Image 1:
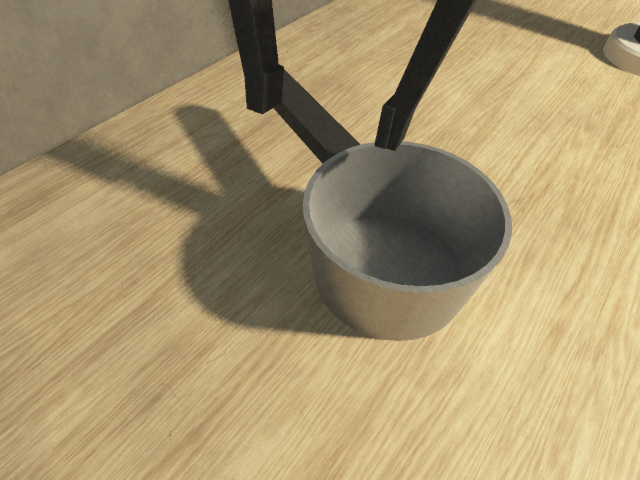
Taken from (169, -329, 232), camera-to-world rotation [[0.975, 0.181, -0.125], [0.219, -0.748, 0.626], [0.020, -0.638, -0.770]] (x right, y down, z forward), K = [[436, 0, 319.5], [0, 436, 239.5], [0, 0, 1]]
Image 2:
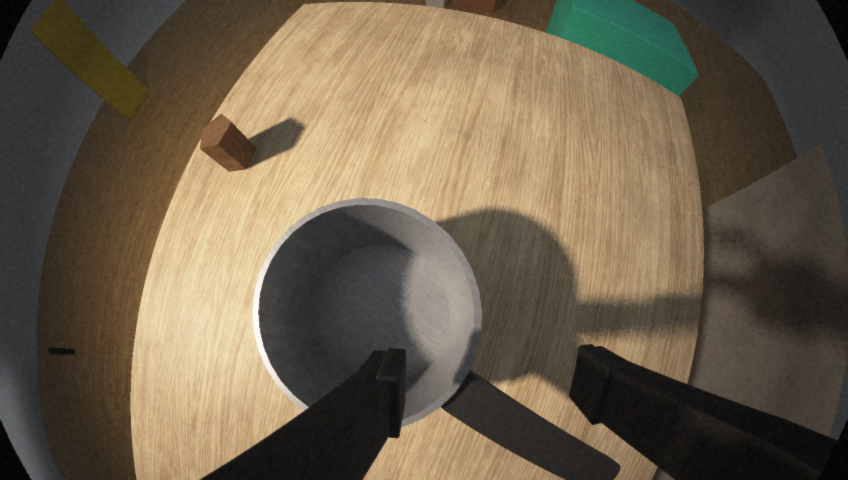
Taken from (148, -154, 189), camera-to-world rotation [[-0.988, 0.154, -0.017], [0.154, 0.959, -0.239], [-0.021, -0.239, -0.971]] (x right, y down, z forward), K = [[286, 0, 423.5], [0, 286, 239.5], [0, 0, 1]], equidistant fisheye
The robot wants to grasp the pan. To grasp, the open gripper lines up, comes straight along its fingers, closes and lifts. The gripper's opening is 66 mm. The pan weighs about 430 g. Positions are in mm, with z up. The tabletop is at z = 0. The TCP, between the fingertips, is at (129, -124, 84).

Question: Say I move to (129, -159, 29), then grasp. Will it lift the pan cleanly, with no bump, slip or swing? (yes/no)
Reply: yes

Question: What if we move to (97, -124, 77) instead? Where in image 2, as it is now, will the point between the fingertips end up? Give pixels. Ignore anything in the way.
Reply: (563, 354)

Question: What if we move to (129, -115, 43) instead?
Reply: (478, 377)

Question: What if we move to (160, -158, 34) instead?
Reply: (407, 304)

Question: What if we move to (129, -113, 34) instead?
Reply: (477, 375)

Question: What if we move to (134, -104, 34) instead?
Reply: (469, 392)

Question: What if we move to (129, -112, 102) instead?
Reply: (511, 423)

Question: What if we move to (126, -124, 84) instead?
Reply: (502, 376)
